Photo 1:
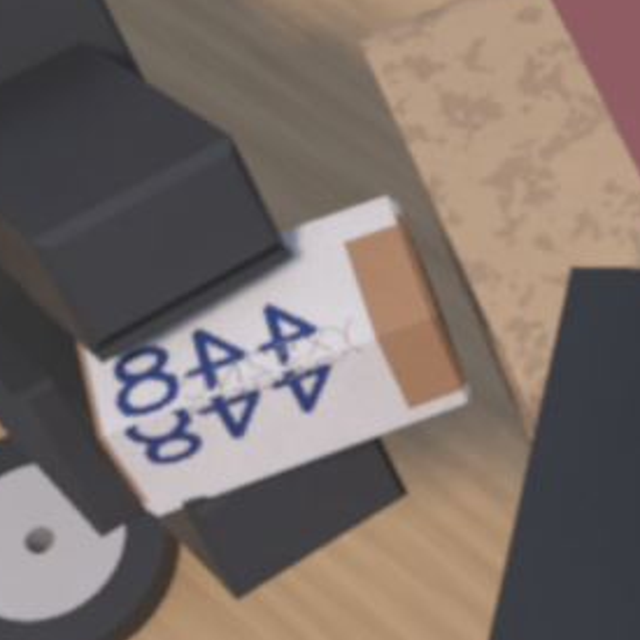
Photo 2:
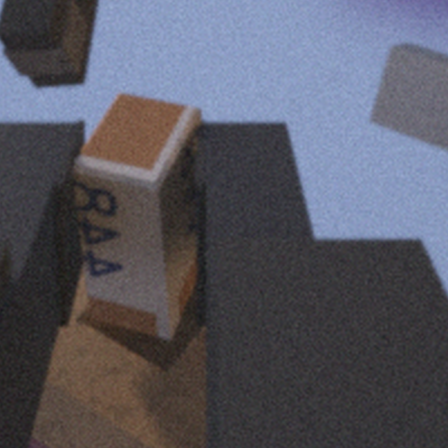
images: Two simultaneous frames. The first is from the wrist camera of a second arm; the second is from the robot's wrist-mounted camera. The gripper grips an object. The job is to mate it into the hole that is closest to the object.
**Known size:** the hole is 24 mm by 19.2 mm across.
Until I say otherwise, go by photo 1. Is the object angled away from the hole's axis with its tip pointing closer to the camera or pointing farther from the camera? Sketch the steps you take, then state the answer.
Tip at (433, 296)
30 mm back along its center line: (173, 390)
If it were straight, that would be at (177, 403)
The difference has a component of 0.9 px farther from the camera
At about 1.15 px/mm, that's 0.9 / 1.15 = 0.8 mm
Its rear end leans asin(0.8 / 30) = 2° that way, so its tip points closer to the camera
So: Closer
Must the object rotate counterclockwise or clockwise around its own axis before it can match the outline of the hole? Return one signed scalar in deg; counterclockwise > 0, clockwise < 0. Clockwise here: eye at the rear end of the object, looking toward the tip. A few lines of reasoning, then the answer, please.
Across its tip, its midline runs from (414, 242) to (454, 353)
Matched to the hole, that would run from (409, 230) to (459, 364)
So it's rolled about 15° counterclockwise
So: -15
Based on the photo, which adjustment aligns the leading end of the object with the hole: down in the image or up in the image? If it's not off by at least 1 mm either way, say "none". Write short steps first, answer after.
Tip at (433, 296), hole at (474, 300)
Gap along the axis ≈ 4.0 mm
Pushed straight in, it lands at (467, 283)
Its miss has a component of 18.7 px up in the image
Scale that way ≈ 8.96 px/mm
Offset = 18.7 / 8.96 = 2.1 mm
So: Down
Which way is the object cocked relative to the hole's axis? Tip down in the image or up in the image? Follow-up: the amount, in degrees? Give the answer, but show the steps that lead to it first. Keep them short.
Tip at (433, 296)
30 mm back along its center line: (173, 390)
If it were straight, that would be at (177, 403)
The difference has a component of 13.9 px up in the image
At about 9.2 px/mm, that's 13.9 / 9.2 = 1.5 mm
Its rear end leans asin(1.5 / 30) = 3° that way, so its tip points down in the image
So: 3° down
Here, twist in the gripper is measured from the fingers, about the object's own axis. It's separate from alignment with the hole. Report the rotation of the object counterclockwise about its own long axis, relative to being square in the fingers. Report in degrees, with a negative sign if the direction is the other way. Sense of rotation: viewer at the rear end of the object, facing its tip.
-19
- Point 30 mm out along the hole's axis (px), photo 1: (220, 406)
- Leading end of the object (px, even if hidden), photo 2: (151, 288)
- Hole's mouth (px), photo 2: (162, 298)
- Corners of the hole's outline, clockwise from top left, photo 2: (158, 238), (240, 279), (166, 369), (80, 319)
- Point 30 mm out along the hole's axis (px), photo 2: (158, 175)
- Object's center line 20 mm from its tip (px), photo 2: (144, 210)
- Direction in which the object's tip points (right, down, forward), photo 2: [0.03, 0.84, 0.54]
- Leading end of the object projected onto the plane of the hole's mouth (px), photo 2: (152, 303)
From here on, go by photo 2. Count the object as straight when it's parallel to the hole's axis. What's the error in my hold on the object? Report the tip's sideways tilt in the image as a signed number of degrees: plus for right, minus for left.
2°
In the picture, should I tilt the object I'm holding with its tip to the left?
Yes
